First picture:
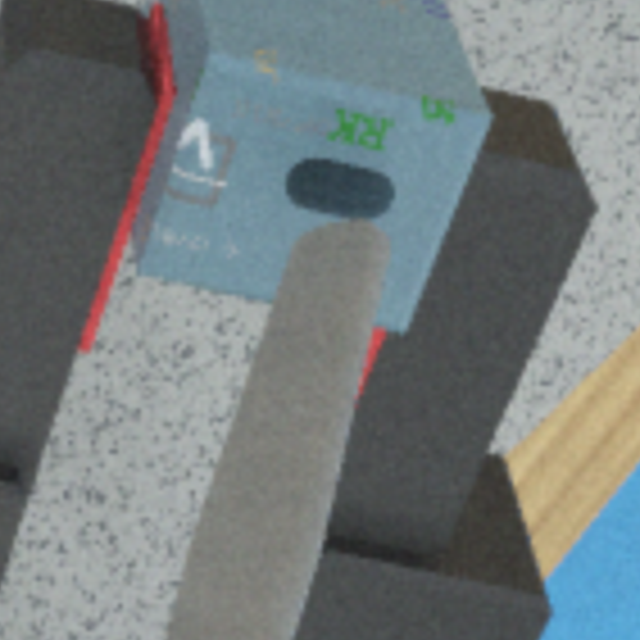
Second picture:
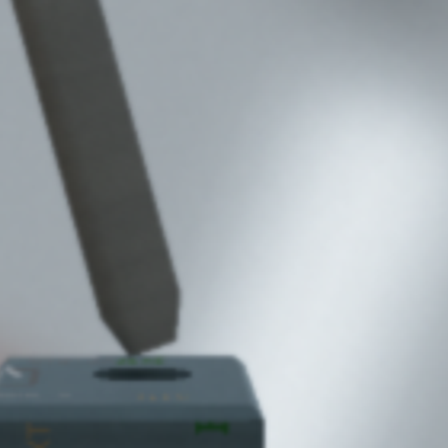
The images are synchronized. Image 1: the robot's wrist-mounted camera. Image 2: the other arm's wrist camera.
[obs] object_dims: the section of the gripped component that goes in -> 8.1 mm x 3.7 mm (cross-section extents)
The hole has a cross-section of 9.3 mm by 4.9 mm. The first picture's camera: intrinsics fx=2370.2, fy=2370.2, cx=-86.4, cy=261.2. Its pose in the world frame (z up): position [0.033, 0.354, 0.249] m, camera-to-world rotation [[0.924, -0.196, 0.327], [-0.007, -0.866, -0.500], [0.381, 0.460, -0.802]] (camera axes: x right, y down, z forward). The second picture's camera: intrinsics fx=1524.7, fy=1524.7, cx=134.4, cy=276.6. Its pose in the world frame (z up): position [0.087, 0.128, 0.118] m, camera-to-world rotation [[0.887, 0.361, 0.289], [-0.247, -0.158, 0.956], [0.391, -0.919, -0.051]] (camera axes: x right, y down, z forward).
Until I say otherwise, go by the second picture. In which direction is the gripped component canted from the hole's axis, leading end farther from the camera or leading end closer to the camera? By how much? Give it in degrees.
closer, 4°
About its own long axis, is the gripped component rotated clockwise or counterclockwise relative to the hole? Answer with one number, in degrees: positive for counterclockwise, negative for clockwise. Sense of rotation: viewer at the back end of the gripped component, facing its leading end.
28
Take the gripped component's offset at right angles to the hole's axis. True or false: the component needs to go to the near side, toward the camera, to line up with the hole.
False
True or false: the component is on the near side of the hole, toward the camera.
True
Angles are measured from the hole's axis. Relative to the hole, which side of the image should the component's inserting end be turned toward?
Left
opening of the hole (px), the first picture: [339, 189]
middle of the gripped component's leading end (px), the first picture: [345, 233]
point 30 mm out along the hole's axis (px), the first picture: [394, 388]
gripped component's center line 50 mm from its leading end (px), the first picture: [265, 509]
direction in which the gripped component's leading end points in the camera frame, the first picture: [0.26, -0.36, 0.89]
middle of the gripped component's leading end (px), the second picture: [152, 348]
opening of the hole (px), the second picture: [142, 374]
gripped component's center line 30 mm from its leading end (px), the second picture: [62, 24]
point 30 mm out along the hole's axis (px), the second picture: [142, 44]
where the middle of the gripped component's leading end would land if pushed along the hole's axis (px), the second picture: [152, 380]
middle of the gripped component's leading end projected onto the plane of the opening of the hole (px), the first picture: [341, 216]
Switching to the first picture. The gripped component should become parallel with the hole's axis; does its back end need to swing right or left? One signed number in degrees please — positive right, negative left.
11
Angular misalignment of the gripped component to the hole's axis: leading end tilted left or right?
right
